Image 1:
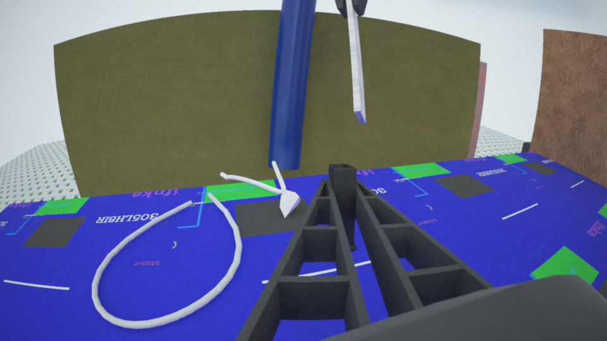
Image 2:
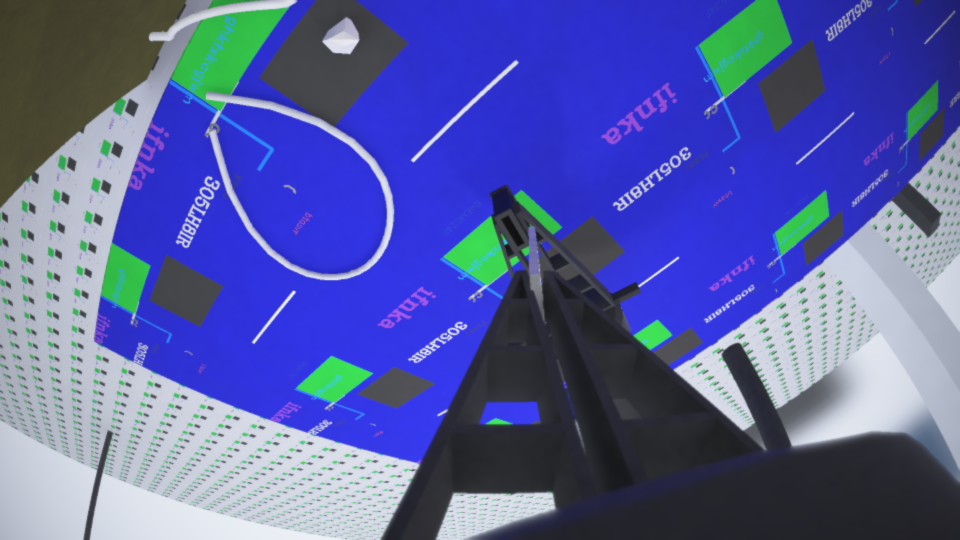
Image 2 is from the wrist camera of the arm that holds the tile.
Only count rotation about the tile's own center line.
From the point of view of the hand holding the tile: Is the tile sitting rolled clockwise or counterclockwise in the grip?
Counterclockwise
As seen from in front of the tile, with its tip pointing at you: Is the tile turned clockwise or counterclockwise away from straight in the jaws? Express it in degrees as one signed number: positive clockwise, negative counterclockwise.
9
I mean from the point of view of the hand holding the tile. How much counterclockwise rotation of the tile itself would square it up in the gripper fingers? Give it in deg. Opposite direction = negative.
-9
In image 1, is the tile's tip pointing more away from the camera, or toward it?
Toward
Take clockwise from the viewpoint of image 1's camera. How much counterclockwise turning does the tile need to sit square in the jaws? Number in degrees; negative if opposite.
9
